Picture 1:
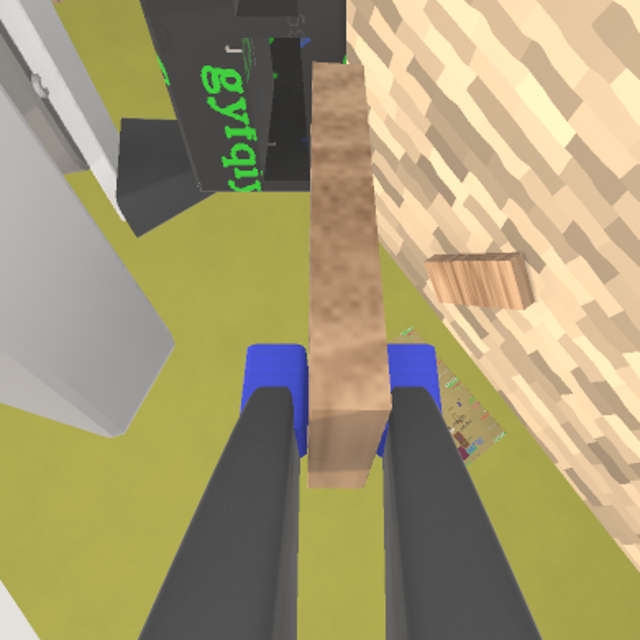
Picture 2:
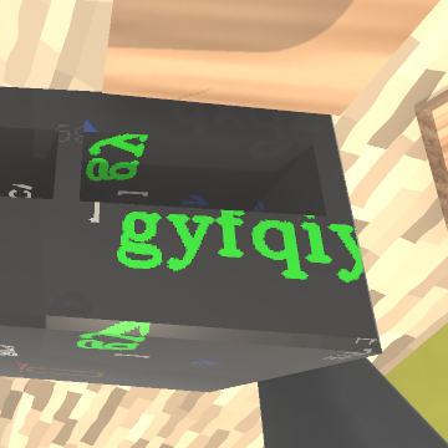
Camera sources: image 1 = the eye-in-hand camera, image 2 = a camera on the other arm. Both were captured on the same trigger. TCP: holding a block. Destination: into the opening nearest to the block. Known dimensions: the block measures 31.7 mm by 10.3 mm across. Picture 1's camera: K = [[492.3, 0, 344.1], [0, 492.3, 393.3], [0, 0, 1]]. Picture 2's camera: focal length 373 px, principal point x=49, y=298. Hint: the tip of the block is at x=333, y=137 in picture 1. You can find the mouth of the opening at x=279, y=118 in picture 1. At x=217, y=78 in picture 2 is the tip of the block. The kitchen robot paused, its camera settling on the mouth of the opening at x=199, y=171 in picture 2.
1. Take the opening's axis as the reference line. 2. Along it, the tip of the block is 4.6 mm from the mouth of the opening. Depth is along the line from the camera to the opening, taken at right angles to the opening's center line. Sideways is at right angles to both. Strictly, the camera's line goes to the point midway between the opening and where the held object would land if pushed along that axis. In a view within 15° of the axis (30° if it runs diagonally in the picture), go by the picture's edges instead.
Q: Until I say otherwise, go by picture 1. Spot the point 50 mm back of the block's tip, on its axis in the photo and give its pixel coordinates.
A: x=338, y=311
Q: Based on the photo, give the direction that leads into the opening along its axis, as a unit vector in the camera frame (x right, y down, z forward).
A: [0.00, -0.88, 0.47]
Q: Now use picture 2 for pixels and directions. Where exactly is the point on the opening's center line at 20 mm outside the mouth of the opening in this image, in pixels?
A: x=280, y=30
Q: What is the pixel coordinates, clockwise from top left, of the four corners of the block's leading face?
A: x=108, y=43, x=330, y=62, x=338, y=116, x=101, y=94
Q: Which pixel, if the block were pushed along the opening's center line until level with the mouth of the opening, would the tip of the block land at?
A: x=205, y=104
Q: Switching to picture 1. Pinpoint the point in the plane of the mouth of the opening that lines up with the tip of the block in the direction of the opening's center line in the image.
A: x=333, y=124
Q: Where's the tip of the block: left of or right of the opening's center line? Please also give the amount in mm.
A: Right, 12.6 mm
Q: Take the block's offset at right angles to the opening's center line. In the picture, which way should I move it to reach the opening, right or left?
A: left
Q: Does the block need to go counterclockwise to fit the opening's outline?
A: Yes
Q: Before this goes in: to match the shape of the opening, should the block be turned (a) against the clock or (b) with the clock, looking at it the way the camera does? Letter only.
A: a
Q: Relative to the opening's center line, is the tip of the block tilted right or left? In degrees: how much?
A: Left, 1°
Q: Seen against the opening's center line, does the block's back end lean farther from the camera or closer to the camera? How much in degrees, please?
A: Closer, 1°
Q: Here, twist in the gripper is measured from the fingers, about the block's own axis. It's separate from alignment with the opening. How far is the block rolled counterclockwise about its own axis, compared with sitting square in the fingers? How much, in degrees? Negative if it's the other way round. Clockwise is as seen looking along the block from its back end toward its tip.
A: -4
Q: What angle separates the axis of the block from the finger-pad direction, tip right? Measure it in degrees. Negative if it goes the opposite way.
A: -1
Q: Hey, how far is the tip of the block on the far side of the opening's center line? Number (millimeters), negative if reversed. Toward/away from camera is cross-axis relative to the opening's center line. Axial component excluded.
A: 0.0
